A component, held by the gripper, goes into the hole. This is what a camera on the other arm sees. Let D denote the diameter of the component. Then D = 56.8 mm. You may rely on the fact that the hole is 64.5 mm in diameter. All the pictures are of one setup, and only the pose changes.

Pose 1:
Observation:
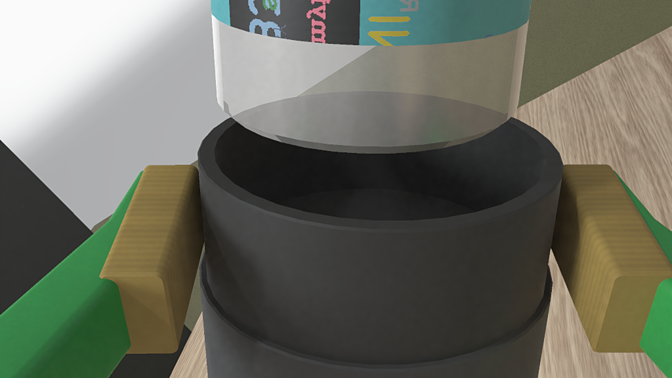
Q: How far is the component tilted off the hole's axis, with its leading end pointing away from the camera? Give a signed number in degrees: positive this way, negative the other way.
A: 0

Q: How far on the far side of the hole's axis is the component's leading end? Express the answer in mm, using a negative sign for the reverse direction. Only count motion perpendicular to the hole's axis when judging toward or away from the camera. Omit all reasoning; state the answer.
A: -0.3
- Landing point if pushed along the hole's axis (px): x=364, y=145
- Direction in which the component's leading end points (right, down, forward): [-0.01, 0.90, 0.43]

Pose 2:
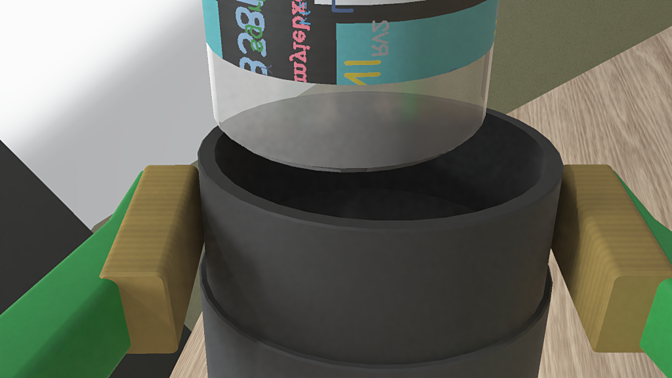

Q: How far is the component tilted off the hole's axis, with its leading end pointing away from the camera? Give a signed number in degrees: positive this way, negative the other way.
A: 6

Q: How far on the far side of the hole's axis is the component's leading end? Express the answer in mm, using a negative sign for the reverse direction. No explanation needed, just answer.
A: 12.0
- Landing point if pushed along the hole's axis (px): x=348, y=123
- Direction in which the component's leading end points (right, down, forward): [0.00, 0.85, 0.52]

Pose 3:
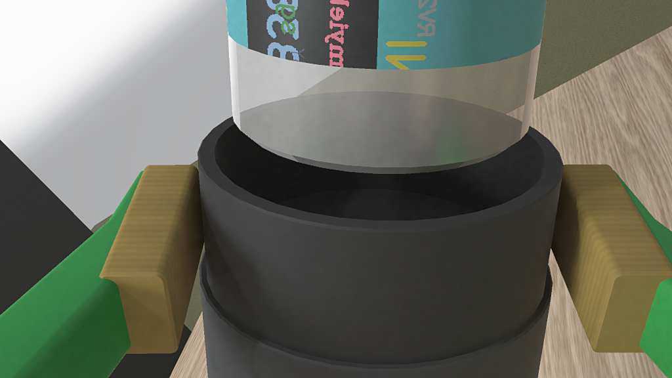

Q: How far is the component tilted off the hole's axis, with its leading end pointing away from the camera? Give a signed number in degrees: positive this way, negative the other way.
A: 0

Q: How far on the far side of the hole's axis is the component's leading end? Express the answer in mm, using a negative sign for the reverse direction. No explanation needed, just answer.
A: 0.0
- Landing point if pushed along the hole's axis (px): x=378, y=144
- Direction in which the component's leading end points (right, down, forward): [-0.01, 0.90, 0.43]

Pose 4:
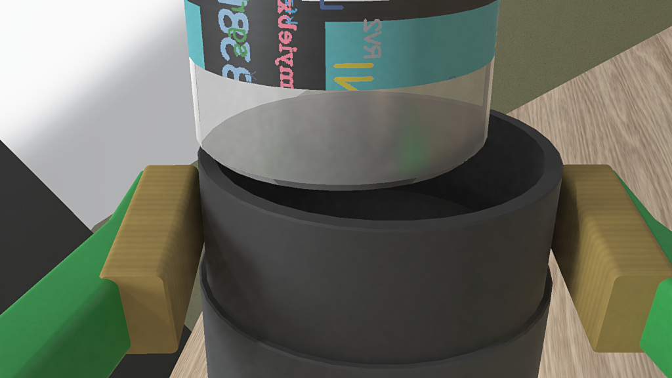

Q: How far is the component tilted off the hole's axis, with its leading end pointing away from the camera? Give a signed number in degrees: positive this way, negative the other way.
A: 0

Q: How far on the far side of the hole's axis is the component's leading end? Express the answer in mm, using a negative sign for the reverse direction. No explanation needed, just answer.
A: 1.1
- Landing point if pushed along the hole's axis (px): x=341, y=141
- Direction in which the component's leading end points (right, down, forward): [0.00, 0.90, 0.43]

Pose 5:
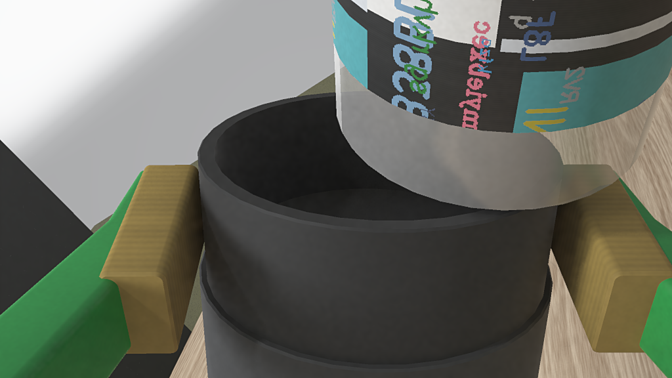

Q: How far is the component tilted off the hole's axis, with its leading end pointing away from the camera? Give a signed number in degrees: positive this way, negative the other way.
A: 19

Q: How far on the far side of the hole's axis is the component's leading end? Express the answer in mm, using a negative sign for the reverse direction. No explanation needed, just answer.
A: -0.6
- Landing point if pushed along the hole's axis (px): x=481, y=152
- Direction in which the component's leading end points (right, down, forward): [0.03, 0.72, 0.69]

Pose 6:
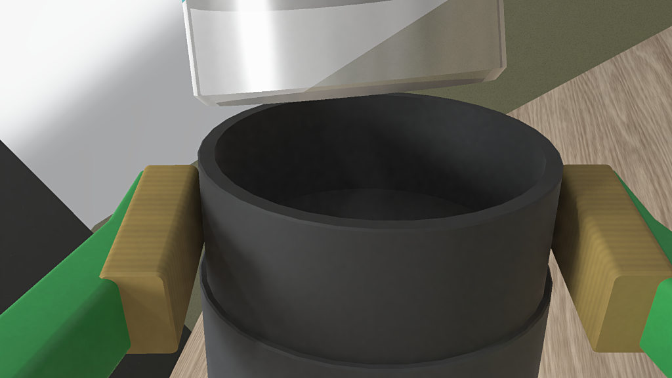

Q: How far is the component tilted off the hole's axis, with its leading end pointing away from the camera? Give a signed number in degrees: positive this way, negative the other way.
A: -16

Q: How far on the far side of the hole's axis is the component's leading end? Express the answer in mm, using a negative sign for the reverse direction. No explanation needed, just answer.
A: -4.9
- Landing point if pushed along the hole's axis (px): x=349, y=153
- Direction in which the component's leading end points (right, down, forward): [0.09, 0.98, 0.16]
